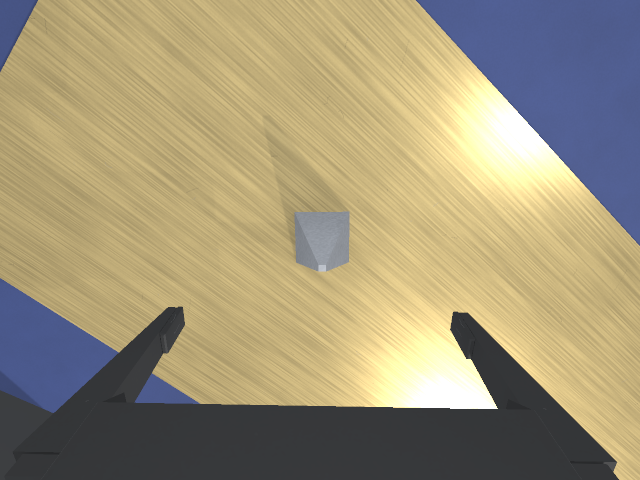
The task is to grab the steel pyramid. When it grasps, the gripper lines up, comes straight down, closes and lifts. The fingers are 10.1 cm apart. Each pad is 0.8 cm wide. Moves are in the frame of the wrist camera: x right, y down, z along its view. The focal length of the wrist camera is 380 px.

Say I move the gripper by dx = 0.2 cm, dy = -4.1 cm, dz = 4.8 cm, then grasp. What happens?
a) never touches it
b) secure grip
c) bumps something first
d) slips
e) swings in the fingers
a

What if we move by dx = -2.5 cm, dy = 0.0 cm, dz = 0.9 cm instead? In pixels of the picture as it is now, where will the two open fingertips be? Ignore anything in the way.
(130, 310) and (380, 315)

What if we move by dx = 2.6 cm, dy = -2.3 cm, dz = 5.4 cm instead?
(272, 250) and (466, 254)
